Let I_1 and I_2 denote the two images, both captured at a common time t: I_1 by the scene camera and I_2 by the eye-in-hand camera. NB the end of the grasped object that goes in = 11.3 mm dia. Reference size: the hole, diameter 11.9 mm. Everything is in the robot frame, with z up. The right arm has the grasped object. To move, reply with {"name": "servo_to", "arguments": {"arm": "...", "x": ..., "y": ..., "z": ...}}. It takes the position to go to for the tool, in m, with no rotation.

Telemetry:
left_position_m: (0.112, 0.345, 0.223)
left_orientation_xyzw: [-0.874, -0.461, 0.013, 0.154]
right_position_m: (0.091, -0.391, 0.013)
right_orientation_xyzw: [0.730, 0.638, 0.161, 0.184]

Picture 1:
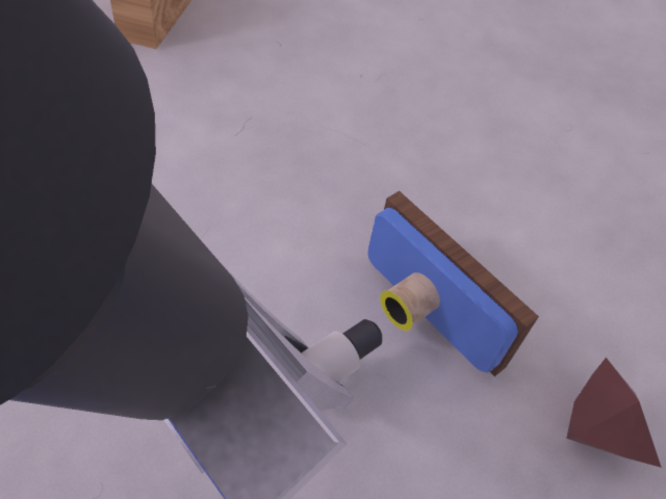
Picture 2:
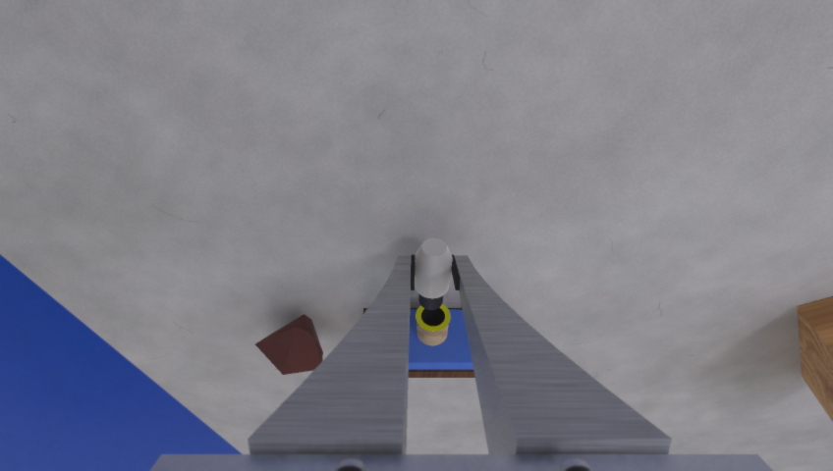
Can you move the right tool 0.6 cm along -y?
{"name": "servo_to", "arguments": {"arm": "right", "x": 0.091, "y": -0.397, "z": 0.013}}

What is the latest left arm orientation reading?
[-0.874, -0.461, 0.013, 0.154]
